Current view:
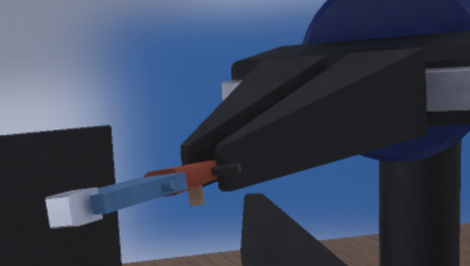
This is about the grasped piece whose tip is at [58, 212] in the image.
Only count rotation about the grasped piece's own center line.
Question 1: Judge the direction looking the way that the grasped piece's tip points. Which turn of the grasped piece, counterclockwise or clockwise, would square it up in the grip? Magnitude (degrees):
Counterclockwise, 7 deg
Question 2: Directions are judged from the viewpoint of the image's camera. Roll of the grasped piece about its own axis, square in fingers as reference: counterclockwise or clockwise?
Counterclockwise
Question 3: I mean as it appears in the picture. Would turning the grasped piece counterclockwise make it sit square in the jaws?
No
